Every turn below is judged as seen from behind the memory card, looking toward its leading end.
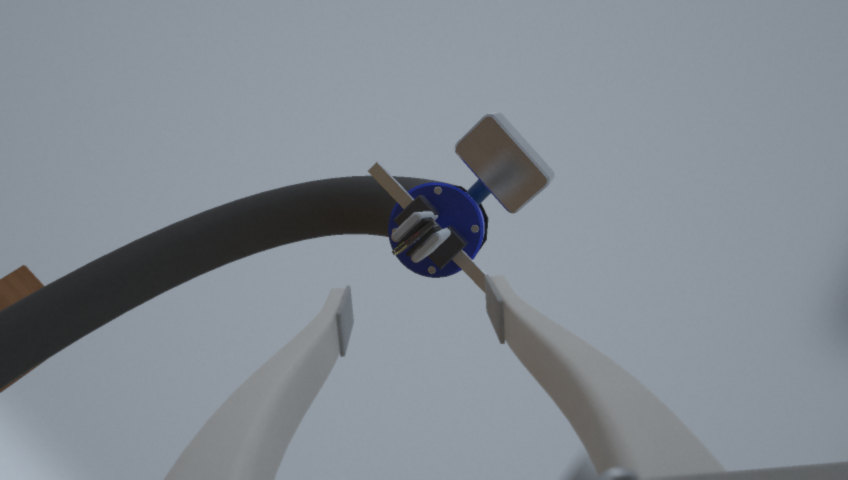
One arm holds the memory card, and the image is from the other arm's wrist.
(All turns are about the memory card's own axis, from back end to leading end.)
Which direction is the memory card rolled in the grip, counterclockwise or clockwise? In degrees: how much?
6° counterclockwise
